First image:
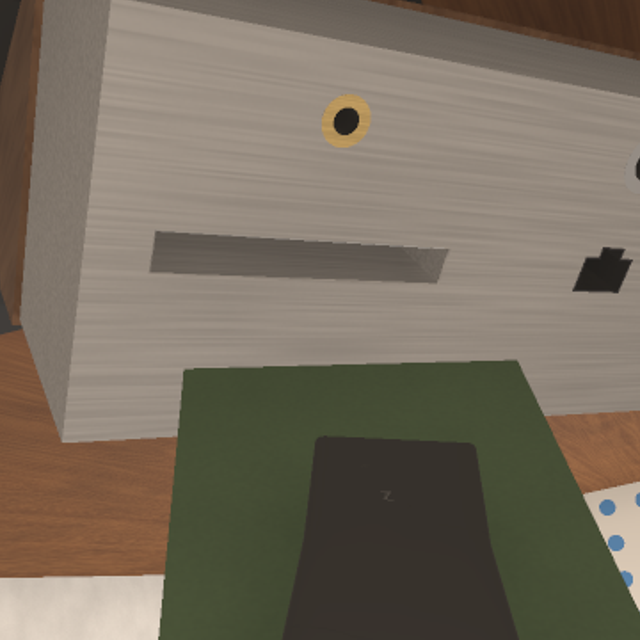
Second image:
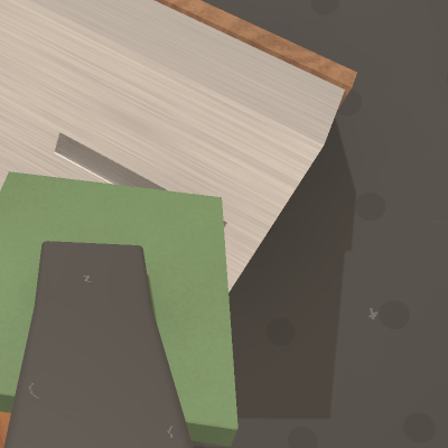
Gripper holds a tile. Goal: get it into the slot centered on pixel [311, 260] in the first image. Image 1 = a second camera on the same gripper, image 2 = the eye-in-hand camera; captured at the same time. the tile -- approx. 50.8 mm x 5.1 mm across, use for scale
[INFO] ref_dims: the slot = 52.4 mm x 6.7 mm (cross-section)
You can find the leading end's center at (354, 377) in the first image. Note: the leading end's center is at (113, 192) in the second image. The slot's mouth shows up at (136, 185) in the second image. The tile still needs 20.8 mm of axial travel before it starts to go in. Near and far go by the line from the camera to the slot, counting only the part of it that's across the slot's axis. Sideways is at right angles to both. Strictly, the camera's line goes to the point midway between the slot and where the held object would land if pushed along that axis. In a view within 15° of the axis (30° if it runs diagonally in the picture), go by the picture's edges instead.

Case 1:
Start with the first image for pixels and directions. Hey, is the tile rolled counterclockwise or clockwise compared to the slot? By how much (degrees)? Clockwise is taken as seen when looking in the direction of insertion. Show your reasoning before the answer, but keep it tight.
Across its leading end, its midline runs from (185, 382) to (514, 373)
Matched to the slot, that would run from (186, 349) to (506, 403)
So it's rolled about 13° counterclockwise
Answer: Counterclockwise, 13°
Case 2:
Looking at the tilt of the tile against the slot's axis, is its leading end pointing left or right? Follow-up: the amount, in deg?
Right, 14°
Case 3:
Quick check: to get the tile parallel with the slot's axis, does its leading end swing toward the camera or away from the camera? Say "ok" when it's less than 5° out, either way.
Toward
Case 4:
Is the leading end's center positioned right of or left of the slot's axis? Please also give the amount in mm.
Left, 6.5 mm
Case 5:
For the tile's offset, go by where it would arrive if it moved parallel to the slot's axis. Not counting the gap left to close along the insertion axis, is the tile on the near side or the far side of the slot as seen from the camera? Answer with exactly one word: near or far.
far
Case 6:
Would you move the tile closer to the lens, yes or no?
Yes
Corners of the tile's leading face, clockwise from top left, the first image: (183, 368), (516, 359), (512, 387), (186, 397)
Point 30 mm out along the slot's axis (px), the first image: (394, 357)
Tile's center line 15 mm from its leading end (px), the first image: (365, 434)
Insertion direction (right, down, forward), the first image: [-0.45, -0.57, 0.69]
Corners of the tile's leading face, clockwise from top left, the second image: (9, 171), (221, 196), (217, 214), (9, 188)
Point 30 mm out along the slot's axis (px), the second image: (87, 241)
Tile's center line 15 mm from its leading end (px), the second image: (106, 231)
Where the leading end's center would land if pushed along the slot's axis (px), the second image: (145, 157)
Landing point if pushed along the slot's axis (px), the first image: (302, 311)
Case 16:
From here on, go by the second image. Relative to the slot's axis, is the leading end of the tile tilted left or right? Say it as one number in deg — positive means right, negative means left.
-18
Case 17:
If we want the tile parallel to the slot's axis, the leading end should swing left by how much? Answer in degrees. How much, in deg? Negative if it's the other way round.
-18
